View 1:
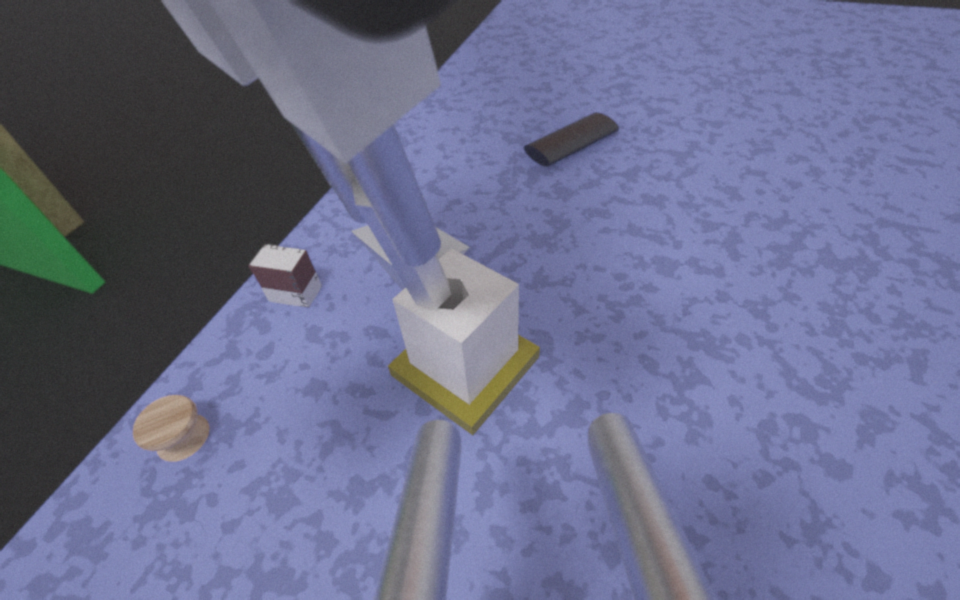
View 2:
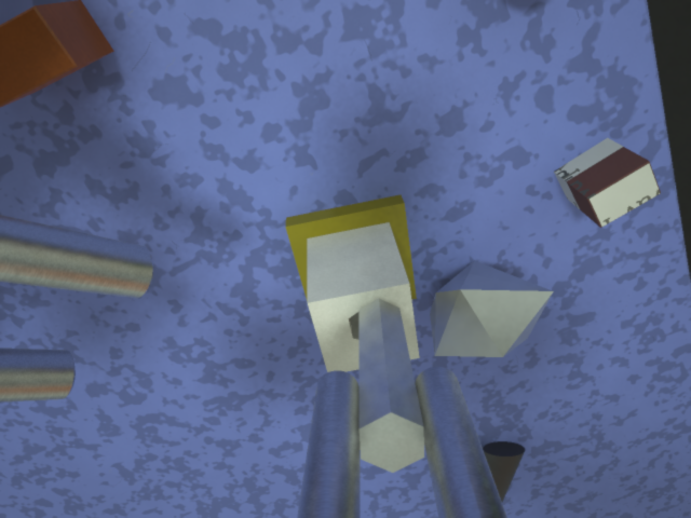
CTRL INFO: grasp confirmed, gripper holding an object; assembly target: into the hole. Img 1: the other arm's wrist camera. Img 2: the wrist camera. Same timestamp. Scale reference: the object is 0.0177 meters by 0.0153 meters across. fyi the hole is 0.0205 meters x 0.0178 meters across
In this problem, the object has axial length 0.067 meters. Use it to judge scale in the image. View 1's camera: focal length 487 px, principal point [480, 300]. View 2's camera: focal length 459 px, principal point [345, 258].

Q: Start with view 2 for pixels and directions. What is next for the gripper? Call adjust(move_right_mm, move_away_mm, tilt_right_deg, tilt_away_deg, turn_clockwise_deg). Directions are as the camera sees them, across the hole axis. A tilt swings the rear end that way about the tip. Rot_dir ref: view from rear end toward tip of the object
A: adjust(-2.9, 5.0, 3, 14, -7)
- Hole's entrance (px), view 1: [445, 293]
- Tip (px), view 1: [431, 291]
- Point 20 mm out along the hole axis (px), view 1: [440, 259]
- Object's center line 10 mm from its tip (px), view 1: [425, 279]
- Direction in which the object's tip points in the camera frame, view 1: [0.16, 0.46, 0.88]
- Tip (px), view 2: [379, 319]
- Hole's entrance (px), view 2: [372, 324]
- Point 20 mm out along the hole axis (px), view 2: [380, 361]
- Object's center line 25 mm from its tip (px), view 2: [383, 353]
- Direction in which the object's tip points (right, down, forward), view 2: [0.03, -0.32, 0.95]
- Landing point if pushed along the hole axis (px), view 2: [378, 313]
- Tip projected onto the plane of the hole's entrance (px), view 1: [432, 297]
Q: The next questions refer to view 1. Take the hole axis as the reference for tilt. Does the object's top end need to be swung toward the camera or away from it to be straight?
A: The top end needs to be swung away from the camera.
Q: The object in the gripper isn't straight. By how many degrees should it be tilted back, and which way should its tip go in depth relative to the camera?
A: 12°, tip toward the camera
